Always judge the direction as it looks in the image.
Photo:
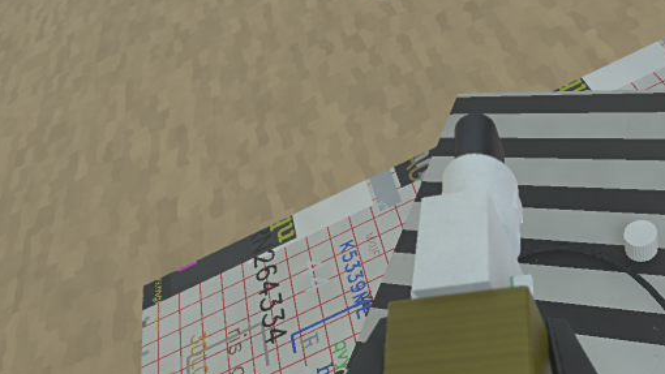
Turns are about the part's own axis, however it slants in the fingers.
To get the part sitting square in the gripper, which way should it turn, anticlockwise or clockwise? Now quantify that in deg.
clockwise, 15.7°
